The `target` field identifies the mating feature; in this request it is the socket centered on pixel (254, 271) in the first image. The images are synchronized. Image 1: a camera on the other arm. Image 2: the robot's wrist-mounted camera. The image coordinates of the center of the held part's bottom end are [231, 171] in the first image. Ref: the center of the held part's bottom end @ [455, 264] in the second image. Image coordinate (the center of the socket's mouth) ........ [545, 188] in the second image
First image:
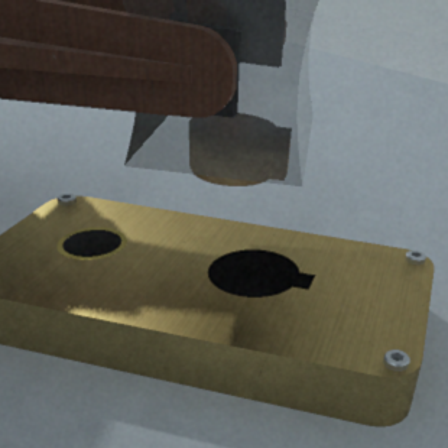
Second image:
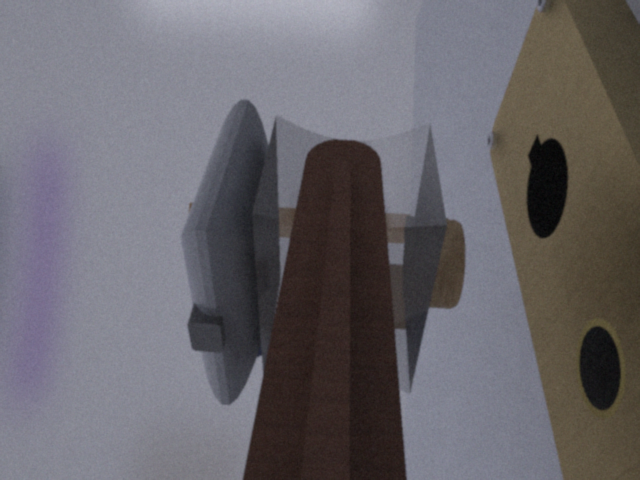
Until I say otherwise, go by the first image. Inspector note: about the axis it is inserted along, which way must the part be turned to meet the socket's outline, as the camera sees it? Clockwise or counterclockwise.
clockwise

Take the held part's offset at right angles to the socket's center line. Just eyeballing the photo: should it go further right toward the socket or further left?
It should go further right.

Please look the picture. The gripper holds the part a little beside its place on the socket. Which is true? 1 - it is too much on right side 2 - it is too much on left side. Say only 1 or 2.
2

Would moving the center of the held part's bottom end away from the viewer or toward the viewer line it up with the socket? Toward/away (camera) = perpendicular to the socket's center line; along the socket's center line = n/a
toward

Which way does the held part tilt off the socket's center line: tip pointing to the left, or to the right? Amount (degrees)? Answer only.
3° left
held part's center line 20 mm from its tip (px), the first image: [234, 91]
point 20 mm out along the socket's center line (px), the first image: [254, 200]
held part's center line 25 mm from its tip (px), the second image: [356, 258]
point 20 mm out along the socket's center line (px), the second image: [463, 184]
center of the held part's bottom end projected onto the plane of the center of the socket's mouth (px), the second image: [532, 268]
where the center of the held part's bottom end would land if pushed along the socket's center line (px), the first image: [233, 236]

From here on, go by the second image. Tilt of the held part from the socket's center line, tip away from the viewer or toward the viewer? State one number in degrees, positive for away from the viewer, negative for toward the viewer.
-3

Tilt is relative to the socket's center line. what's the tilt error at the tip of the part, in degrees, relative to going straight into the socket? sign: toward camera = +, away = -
+3°
